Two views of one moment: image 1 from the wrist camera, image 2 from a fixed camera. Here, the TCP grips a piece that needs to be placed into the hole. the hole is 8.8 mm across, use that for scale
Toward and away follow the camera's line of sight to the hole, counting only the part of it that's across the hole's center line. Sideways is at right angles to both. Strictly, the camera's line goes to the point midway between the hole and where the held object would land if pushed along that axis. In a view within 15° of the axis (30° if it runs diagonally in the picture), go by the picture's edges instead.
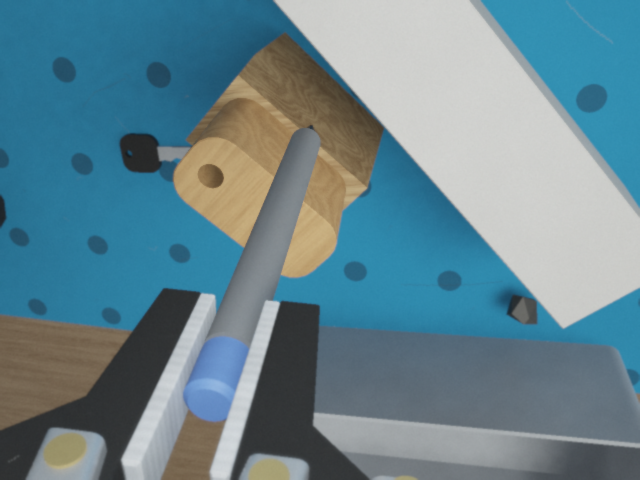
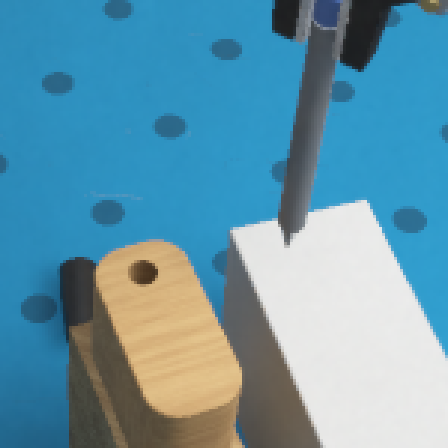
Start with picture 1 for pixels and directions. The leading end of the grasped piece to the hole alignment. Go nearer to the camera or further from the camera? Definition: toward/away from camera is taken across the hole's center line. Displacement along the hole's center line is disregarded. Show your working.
Picture 1: leading end at (311, 126), hole at (210, 176)
Picture 2: leading end at (286, 246), hole at (143, 272)
Let g be the gap along the axis, d the offset away from picture 1's camera, and s the offset to the right in picture 1
s ≈ 20.2 mm
In picture 1 it looks -27.9 mm out along the axis: 0.51 g + 0.86 d - 0.08 s = -27.9
In picture 2 it looks 10.7 mm out along the axis: 0.57 g - 0.5 d - 0.65 s = 10.7
Solving: g = 9.9 mm, d = -36.4 mm
Final answer: Further
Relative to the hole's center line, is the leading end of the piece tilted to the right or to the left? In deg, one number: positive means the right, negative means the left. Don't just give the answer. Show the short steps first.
Leading end at (311, 126)
50 mm back along its center line: (281, 207)
If it were straight, that would be at (281, 207)
The difference has a component of 0.0 px to the left
At about 4.54 px/mm, that's 0.0 / 4.54 = 0.0 mm
Its tail end leans asin(0.0 / 50) = 0° that way
Final answer: 0
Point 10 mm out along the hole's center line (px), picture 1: (202, 189)
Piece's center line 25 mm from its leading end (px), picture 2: (296, 193)
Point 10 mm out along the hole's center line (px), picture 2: (144, 252)
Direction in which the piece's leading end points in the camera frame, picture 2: [-0.09, 0.68, 0.73]
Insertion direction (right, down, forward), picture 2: [-0.09, 0.68, 0.73]
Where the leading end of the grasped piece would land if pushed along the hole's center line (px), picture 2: (283, 265)
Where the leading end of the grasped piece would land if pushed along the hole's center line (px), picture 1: (315, 114)
